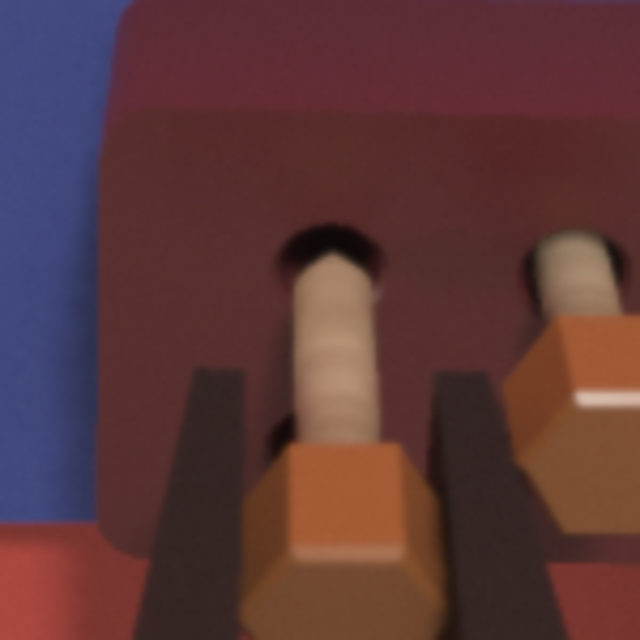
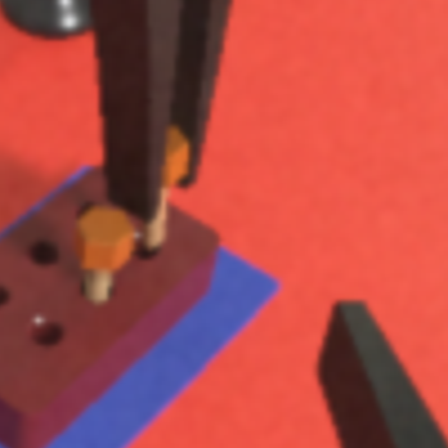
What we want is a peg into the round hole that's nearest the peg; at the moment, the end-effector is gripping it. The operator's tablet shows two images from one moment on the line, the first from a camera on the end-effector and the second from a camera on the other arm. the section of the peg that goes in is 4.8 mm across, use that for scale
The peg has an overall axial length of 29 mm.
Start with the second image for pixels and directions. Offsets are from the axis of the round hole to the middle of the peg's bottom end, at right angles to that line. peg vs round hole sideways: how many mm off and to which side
2 mm, right

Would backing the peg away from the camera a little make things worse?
No

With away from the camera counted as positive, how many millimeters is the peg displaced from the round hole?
-1 mm
